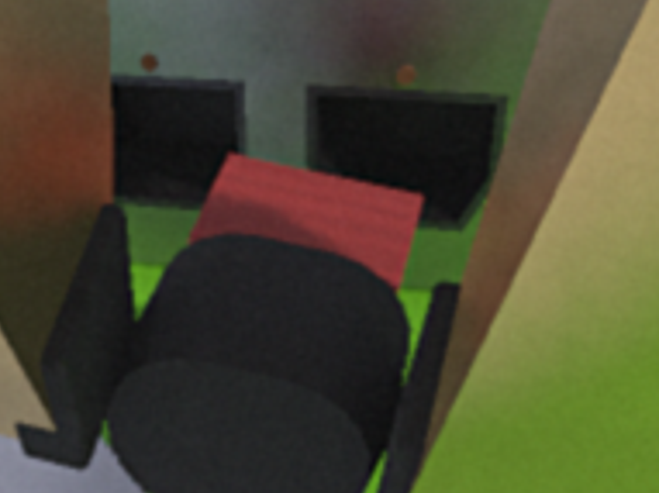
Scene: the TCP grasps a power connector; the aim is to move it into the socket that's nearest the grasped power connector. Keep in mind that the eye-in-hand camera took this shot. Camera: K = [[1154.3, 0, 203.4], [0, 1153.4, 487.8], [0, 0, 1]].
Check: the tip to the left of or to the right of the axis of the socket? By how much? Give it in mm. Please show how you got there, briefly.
Tip at x=314, y=235, socket at x=401, y=161
Gap along the axis ≈ 20.4 mm
Pushed straight in, it lands at x=348, y=143
Its miss has a component of 56.0 px left
Scale that way ≈ 8.64 px/mm
Offset = 56.0 / 8.64 = 6.5 mm
Answer: Left, 6.5 mm

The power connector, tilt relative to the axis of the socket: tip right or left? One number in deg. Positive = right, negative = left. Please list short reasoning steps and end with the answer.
Tip at x=314, y=235
30 mm back along its center line: x=247, y=419
If it were straight, that would be at x=247, y=419
The difference has a component of 0.0 px left
At about 11.63 px/mm, that's 0.0 / 11.63 = 0.0 mm
Its rear end leans asin(0.0 / 30) = 0° that way
Answer: 0

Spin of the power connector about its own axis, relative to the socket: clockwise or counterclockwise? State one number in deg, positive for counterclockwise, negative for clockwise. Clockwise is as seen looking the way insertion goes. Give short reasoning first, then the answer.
Across its tip, its midline runs from x=223, y=214 to x=407, y=256
Matched to the socket, that would run from x=223, y=228 to x=409, y=243
So it's rolled about 9° clockwise
Answer: -9

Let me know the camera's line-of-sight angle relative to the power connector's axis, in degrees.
33 degrees

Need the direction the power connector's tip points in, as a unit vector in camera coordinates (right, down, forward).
[0.26, -0.68, 0.69]
